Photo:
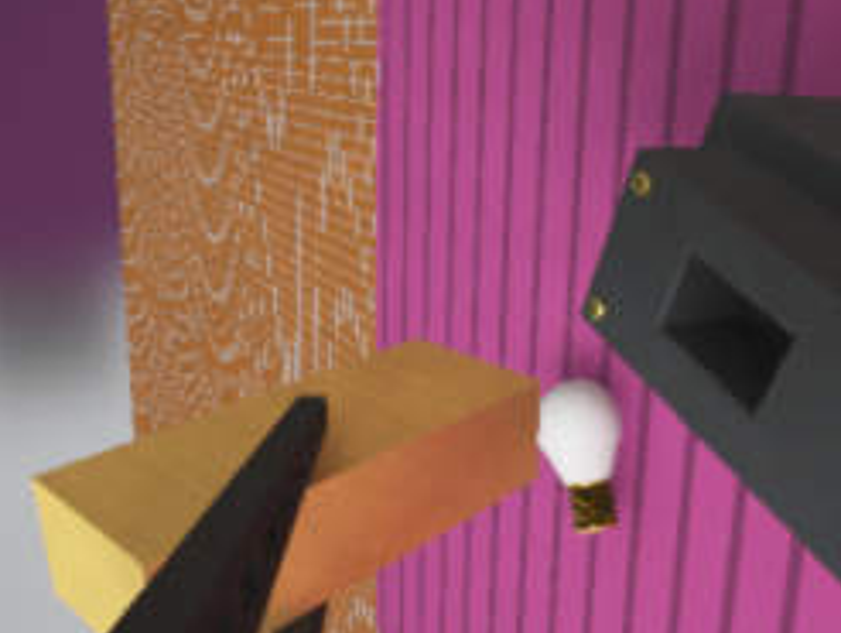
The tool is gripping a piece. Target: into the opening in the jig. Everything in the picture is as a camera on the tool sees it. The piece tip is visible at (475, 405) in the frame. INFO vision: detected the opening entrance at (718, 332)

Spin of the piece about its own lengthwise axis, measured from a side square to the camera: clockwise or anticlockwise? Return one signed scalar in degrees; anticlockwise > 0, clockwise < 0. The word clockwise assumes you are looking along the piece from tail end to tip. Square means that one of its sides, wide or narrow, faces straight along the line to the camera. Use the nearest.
-34

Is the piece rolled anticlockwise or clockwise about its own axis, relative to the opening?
anticlockwise

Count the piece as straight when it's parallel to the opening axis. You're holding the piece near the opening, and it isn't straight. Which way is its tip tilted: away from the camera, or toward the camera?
away

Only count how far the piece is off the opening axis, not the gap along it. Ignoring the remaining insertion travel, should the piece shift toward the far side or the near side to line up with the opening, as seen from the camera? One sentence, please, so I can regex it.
It should shift toward the near side.

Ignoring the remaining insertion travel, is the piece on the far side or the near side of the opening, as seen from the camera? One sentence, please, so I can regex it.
It is on the far side.
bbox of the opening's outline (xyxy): [657, 252, 791, 416]
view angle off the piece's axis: 49°
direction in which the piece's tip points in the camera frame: [0.68, -0.27, 0.69]

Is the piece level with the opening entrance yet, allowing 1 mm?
no
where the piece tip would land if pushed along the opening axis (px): (689, 368)
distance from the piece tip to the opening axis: 11.1 mm
